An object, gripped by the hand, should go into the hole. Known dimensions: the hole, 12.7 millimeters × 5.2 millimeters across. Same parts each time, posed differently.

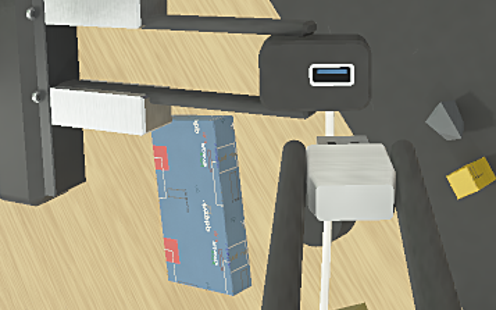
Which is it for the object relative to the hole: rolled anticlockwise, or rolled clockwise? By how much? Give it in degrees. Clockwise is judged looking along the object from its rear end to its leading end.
0°

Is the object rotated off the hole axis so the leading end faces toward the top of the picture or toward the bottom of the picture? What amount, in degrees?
up, 1°

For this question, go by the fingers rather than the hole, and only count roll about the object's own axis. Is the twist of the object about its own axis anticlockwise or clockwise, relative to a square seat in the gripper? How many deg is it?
0°

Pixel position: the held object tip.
(341, 144)

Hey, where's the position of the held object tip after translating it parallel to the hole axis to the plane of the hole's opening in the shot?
(334, 84)

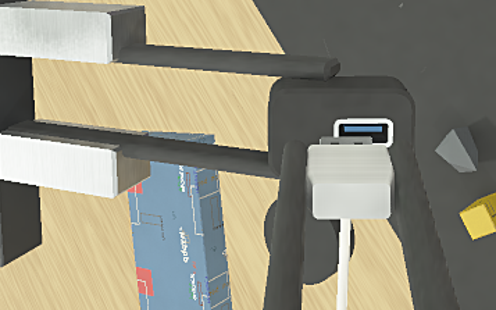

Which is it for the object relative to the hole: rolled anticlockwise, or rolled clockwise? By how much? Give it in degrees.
anticlockwise, 1°

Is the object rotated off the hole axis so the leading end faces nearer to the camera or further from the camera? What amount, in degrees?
further, 2°

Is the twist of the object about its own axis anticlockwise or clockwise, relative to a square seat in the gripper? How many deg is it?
0°

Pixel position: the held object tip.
(346, 146)

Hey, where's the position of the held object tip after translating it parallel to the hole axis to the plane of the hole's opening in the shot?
(342, 131)

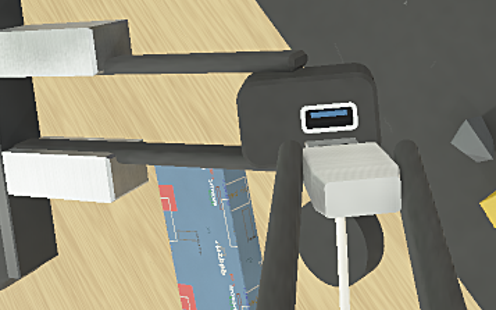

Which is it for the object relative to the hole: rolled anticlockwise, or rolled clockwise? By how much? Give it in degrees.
clockwise, 3°

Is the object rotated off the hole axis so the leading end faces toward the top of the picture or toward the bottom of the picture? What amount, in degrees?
down, 2°

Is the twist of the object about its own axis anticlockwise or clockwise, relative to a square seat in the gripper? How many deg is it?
anticlockwise, 2°

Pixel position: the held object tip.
(330, 148)

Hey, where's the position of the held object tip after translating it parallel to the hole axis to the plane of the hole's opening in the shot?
(329, 126)
